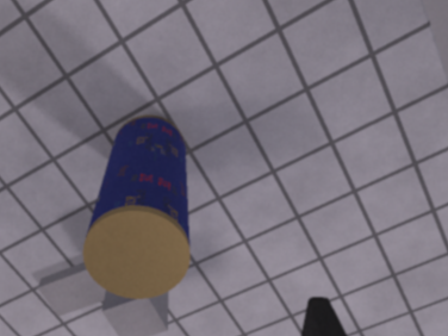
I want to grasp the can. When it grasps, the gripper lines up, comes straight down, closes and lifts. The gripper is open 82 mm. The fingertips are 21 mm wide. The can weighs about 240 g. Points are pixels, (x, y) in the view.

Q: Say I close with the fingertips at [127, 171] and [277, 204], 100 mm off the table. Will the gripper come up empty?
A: Yes
